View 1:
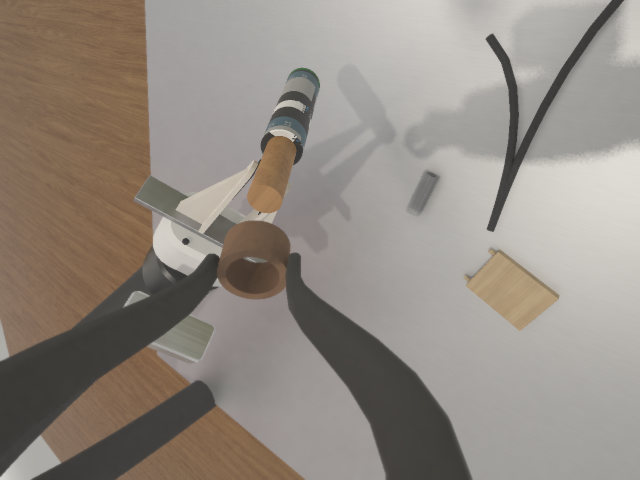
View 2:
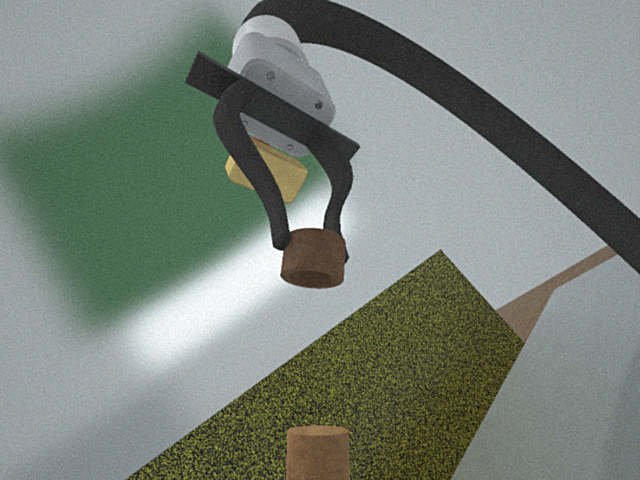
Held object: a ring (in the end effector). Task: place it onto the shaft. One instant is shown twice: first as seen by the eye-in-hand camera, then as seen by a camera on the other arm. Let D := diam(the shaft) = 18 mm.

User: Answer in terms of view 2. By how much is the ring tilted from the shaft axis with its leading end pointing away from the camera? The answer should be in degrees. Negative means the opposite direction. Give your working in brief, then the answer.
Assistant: If it were straight, the ring would be seen about 103° from end-on
It's seen about 109° from end-on
Its tail end leans 109 - 103 = 6° further from the camera, so its leading end points nearer to the camera
So: -6

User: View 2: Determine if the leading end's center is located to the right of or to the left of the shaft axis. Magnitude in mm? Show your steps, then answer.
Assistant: Leading end at (311, 279), shaft at (317, 430)
Gap along the axis ≈ 50.0 mm
Pushed straight on, it lands at (311, 420)
Its miss has a component of 6.9 px to the left
Scale that way ≈ 3.13 px/mm
Offset = 6.9 / 3.13 = 2.2 mm
So: 2.2 mm left

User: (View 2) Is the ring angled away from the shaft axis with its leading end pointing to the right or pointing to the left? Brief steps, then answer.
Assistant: Leading end at (311, 279)
10 mm back along its center line: (313, 255)
If it were straight, that would be at (312, 254)
The difference has a component of 1.9 px to the right
At about 2.52 px/mm, that's 1.9 / 2.52 = 0.8 mm
Its tail end leans asin(0.8 / 10) = 5° that way, so its leading end points to the left
So: left

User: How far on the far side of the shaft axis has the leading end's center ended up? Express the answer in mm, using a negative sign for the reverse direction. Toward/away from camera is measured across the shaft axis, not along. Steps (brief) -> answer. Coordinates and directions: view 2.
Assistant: View 2: leading end at (311, 279), shaft at (317, 430)
View 1: leading end at (257, 245), shaft at (264, 199)
Let g be the gap along the axis, d the offset away from view 2's camera, and s the offset to the right in view 2
s ≈ -2.2 mm
In view 2 it looks 52.4 mm out along the axis: 0.99 g + 0.14 d = 52.4
In view 1 it looks 17.2 mm out along the axis: 0.65 g - 0.74 d + 0.2 s = 17.2
Solving: g = 50.1 mm, d = 20.2 mm
So: 20.2
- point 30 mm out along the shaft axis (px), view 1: (250, 240)
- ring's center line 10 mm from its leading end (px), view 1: (254, 264)
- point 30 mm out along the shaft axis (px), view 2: (318, 326)
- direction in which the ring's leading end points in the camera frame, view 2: [-0.08, 0.91, -0.41]
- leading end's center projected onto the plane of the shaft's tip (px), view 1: (281, 171)

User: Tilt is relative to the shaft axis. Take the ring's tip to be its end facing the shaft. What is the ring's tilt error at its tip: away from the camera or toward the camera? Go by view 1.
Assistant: The tip is off by 4° away from the camera.

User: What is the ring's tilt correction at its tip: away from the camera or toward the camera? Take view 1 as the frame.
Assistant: The tip needs 4° toward the camera.
